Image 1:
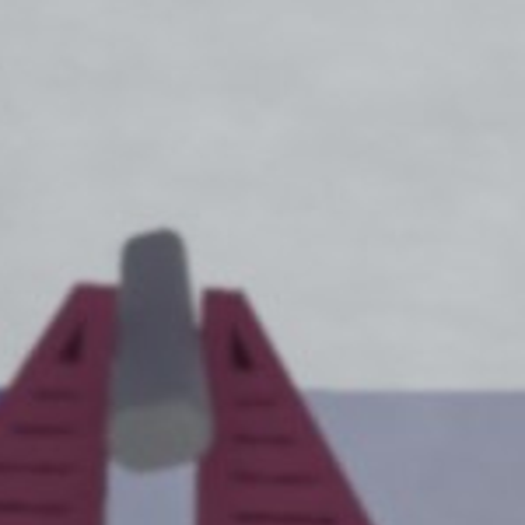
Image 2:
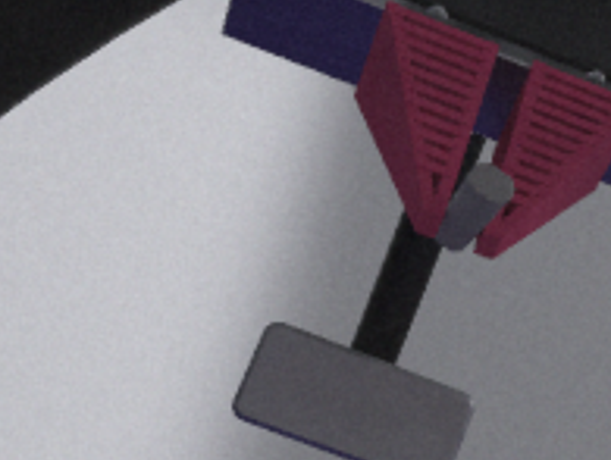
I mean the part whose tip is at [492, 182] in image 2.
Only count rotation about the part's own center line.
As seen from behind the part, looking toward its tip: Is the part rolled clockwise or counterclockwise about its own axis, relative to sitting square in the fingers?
Counterclockwise

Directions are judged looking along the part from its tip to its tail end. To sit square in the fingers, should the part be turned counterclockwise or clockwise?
Counterclockwise

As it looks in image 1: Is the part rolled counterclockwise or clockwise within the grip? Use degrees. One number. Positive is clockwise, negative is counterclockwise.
-16
